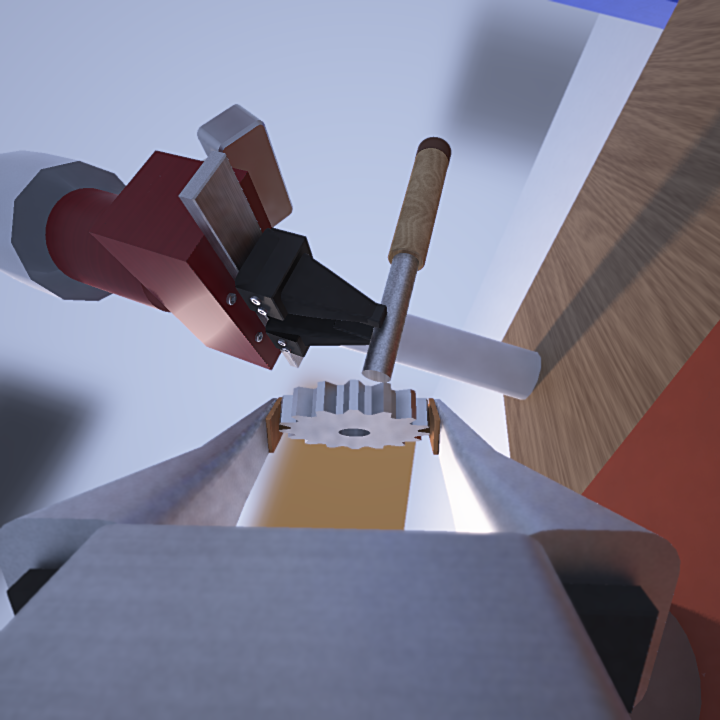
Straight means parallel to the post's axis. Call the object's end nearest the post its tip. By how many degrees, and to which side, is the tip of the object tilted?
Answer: 13° to the left
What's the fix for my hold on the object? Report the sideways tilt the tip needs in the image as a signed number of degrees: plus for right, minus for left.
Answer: 13°
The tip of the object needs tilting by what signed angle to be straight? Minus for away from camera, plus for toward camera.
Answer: +3°
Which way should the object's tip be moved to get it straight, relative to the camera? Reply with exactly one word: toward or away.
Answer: toward
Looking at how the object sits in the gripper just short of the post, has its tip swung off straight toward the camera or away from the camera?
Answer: Its tip has swung 3° away from the camera.
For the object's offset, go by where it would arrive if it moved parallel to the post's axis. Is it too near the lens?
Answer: No
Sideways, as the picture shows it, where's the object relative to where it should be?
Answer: Too far left
